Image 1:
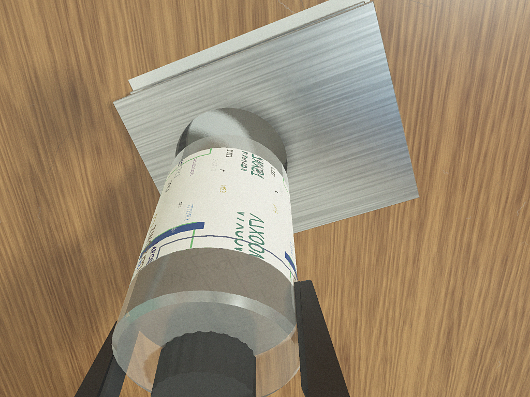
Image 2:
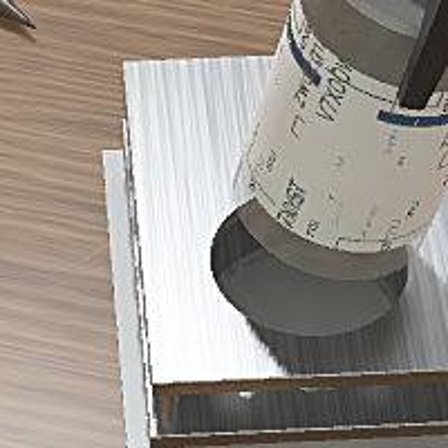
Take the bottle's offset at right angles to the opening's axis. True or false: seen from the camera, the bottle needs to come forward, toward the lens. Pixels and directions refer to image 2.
True

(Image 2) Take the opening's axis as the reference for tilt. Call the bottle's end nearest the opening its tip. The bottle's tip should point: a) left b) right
b

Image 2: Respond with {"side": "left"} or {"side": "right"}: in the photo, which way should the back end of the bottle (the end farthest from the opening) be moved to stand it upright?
{"side": "left"}

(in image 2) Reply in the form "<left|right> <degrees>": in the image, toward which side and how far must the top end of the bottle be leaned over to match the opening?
left 11.0

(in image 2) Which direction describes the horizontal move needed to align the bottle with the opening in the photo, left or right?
Left

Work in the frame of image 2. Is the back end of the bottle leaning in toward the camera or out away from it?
away

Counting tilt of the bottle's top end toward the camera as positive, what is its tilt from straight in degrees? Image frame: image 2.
-1.7°

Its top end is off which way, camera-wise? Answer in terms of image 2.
Away from the camera.
